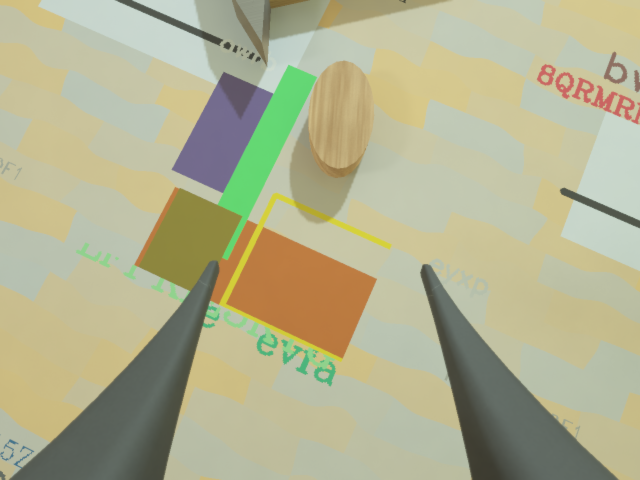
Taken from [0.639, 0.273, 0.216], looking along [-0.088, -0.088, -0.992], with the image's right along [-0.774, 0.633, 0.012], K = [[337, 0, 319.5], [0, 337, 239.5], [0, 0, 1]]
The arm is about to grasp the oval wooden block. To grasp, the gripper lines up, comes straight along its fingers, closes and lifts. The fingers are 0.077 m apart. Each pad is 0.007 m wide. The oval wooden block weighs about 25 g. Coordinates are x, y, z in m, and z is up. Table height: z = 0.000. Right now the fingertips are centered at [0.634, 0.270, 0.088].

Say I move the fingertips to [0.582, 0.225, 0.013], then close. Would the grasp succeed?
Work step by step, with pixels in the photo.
Open fingertips: [277, 162] and [400, 165]
Their height above the table: 0.013 m
Way in: clear.
The fingers overlap it by 0.008 m from their tips.
They meet a corner or a slope.
That's too steep for friction to hold.
Answer: No.
